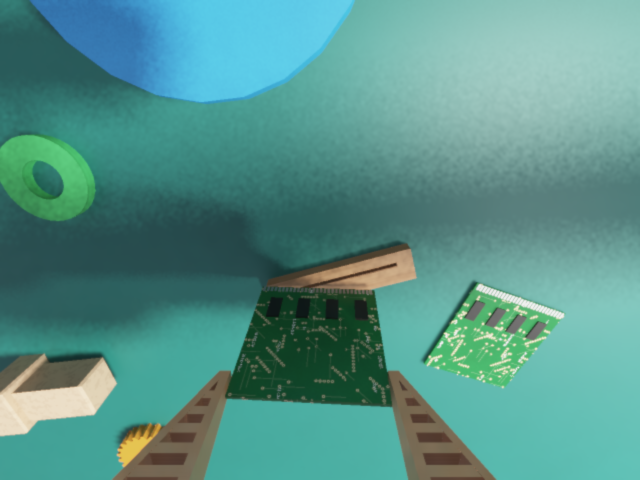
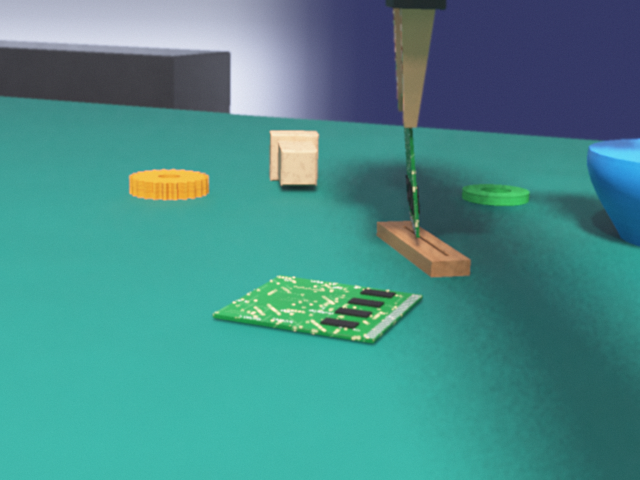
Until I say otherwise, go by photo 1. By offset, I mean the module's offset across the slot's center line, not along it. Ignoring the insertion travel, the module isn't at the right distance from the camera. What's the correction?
Bring it closer to the camera.
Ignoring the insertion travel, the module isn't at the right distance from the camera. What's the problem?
It's too far from the camera.
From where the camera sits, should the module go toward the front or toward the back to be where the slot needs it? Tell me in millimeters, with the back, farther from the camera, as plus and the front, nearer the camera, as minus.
-4 mm
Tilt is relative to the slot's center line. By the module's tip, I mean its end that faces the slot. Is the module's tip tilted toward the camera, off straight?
Yes.
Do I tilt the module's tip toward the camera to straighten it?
No.
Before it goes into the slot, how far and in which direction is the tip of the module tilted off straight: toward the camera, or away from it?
6° toward the camera
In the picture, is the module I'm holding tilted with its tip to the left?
No
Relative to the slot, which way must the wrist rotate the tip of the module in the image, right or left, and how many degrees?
Left, 4 degrees
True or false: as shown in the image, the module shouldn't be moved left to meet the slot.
True
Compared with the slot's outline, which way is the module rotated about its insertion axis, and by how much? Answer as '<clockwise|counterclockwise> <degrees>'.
clockwise 17
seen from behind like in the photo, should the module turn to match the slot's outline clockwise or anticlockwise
anticlockwise
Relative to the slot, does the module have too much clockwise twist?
Yes.
